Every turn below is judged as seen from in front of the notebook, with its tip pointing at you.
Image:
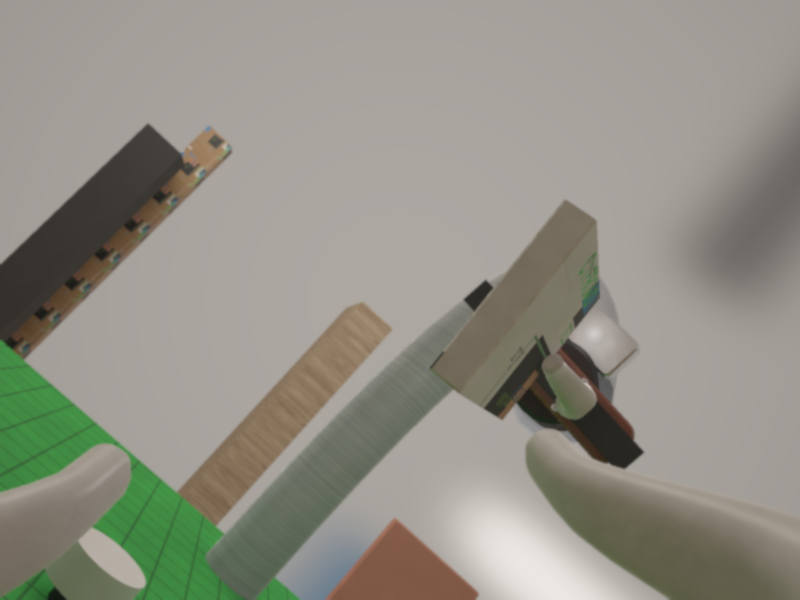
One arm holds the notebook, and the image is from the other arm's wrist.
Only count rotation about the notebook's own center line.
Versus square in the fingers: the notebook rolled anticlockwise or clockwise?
anticlockwise
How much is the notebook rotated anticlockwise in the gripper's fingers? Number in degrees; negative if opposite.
11
